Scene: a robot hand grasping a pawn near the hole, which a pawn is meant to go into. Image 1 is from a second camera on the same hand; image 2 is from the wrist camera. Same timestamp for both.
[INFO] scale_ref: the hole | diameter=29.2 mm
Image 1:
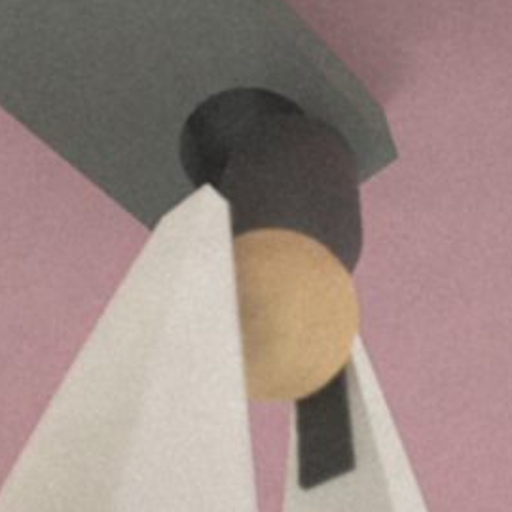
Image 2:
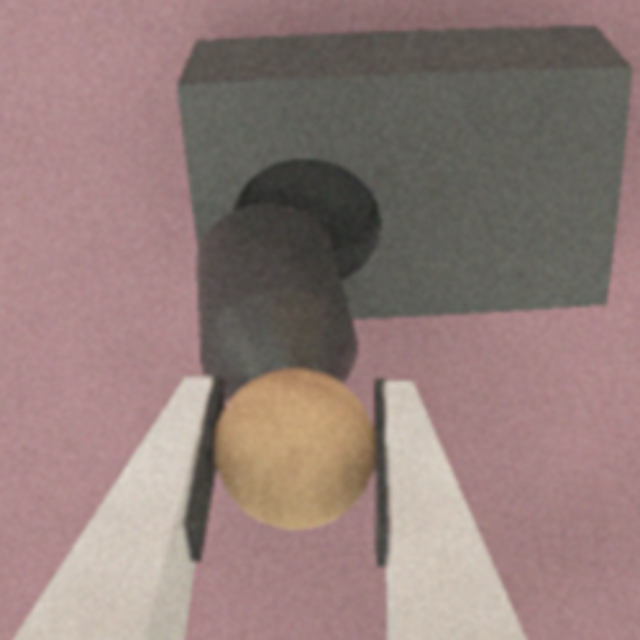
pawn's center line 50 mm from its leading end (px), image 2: (294,444)
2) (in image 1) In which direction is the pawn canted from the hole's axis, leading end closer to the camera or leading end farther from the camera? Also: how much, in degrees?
farther, 7°
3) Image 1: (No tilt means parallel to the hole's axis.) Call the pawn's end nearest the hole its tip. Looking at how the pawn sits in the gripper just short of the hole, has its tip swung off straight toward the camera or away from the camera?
Its tip has swung 7° away from the camera.
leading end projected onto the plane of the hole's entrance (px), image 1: (292,162)
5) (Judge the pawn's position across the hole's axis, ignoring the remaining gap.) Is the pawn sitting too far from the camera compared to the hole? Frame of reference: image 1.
Yes
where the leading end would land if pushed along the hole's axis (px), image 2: (266,249)
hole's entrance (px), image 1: (248,151)
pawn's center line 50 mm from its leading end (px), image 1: (272,311)
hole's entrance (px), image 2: (306,225)
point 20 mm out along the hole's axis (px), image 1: (244,202)
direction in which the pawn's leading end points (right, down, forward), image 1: [0.09, -0.55, 0.83]
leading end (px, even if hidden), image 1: (293,174)
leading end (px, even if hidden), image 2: (264,262)
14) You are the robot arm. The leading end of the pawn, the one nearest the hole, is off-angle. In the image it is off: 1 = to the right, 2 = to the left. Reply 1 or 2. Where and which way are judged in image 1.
1
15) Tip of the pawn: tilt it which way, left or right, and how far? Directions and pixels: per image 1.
5° to the left
